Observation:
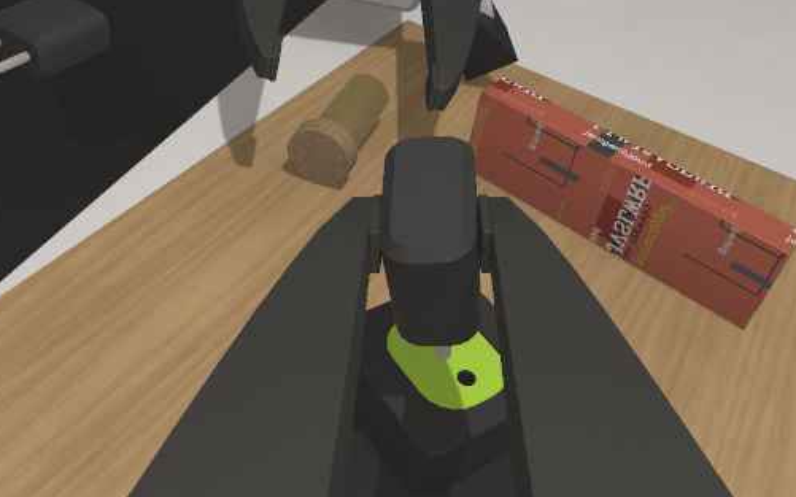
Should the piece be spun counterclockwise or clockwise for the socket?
Counterclockwise
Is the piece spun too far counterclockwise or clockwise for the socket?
Clockwise
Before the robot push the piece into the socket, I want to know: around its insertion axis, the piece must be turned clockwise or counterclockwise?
Counterclockwise
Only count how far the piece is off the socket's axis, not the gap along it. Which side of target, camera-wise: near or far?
Far.
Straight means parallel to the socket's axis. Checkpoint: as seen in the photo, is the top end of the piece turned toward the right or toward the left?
left
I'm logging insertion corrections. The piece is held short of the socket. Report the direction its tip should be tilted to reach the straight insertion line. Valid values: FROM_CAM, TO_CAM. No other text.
TO_CAM
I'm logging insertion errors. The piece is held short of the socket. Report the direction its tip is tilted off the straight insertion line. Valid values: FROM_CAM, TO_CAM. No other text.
FROM_CAM
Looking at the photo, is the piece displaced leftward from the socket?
Yes
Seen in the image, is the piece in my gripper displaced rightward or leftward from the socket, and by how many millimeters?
Leftward, 2.9 mm
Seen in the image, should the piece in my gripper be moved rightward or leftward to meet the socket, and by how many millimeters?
Rightward, 2.9 mm
